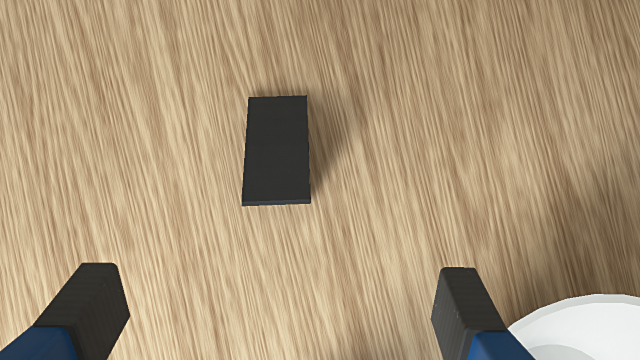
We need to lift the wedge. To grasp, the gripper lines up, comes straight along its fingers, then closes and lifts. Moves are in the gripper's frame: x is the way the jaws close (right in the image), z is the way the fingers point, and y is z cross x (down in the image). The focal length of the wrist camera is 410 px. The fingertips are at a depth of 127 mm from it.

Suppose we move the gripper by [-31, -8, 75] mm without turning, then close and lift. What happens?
It's held firmly, and lifts cleanly.
